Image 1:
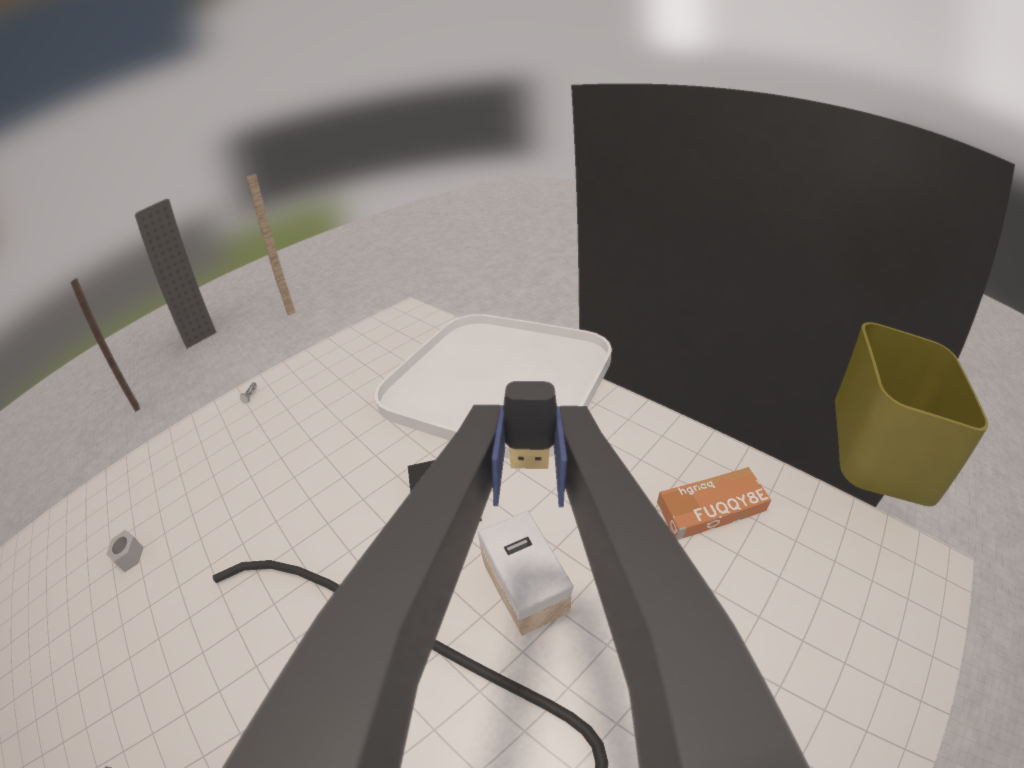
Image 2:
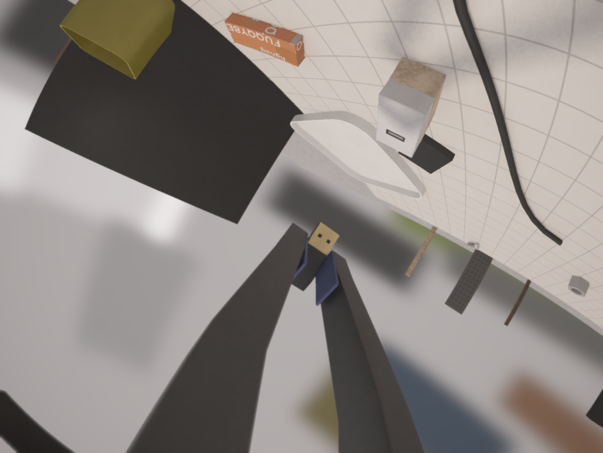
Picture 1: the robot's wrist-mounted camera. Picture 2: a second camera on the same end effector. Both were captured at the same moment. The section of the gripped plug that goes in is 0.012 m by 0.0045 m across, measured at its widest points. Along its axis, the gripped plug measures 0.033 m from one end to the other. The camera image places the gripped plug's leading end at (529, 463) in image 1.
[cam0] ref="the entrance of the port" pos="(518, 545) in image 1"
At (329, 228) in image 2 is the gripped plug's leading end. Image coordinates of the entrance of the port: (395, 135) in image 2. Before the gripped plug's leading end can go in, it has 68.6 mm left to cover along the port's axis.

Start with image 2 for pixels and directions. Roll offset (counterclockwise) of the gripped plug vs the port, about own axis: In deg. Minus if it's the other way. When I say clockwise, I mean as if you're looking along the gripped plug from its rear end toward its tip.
-28

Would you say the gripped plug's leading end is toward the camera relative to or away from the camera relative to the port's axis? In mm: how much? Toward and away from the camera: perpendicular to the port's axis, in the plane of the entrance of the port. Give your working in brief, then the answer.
Image 2: tip at (329, 228), port at (395, 135)
Image 1: tip at (529, 463), port at (518, 545)
Let g be the gap along the axis, d the offset away from image 2's camera, and s the offset to the right in image 2
s ≈ -3.4 mm
In image 2 it looks 55.2 mm out along the axis: 0.84 g + 0.55 d + 0.01 s = 55.2
In image 1 it looks 26.1 mm out along the axis: 0.42 g + 0.88 d - 0.21 s = 26.1
Solving: g = 68.2 mm, d = -3.7 mm
Answer: toward, 3.7 mm

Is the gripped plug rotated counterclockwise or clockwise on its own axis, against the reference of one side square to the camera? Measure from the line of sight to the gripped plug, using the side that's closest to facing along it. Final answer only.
clockwise
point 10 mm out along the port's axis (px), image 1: (517, 536)
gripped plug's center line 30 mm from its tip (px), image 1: (530, 397)
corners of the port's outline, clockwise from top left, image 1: (503, 546), (528, 536), (533, 544), (507, 555)
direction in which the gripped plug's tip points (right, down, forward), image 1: [0.02, 0.72, 0.69]
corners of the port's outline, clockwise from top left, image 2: (386, 128), (405, 138), (404, 142), (385, 133)
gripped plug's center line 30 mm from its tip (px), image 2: (295, 279)
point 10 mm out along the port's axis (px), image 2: (387, 147)
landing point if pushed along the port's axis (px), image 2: (392, 129)
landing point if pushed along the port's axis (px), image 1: (527, 552)

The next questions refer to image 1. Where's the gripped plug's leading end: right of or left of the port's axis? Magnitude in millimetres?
right, 4.3 mm

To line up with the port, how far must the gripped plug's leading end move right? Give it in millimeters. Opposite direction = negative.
-4.3

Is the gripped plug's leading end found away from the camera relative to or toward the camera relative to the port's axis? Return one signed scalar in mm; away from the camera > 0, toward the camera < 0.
-3.1

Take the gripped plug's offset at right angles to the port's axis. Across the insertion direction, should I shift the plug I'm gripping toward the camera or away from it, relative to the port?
I should shift it away from the camera.
